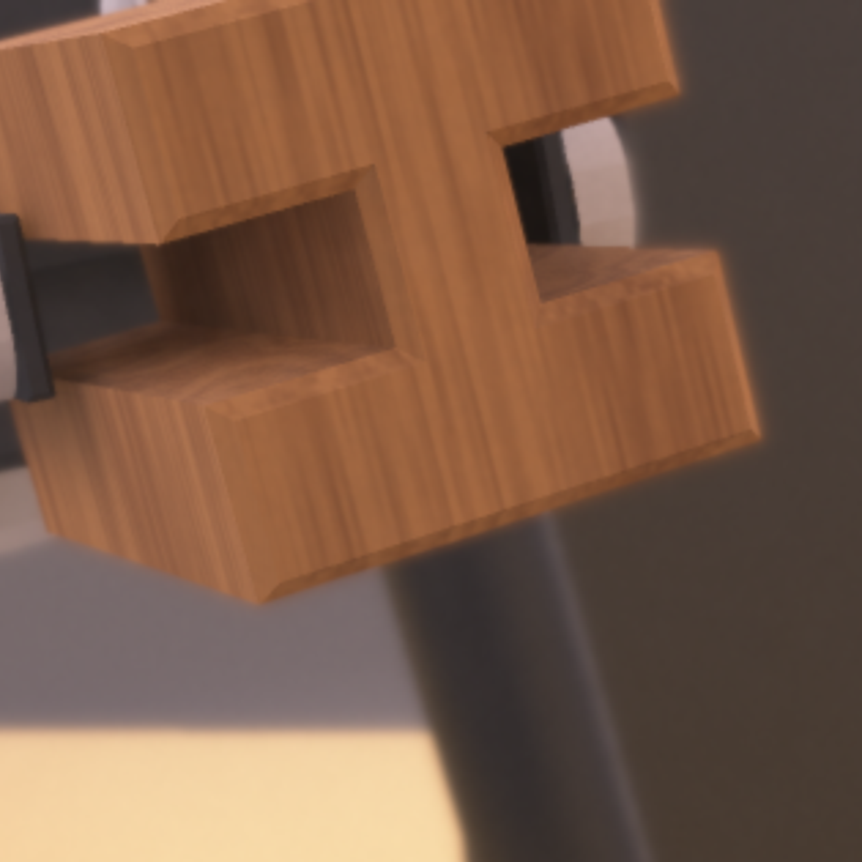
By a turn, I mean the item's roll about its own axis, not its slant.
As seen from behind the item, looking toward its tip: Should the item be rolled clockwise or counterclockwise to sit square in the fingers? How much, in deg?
Counterclockwise, 4 degrees
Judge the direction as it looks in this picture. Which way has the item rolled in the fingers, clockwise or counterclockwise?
Counterclockwise
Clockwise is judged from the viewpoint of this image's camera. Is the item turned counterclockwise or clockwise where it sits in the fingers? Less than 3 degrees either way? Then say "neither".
Counterclockwise
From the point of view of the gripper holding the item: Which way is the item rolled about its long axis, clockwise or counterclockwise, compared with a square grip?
Clockwise
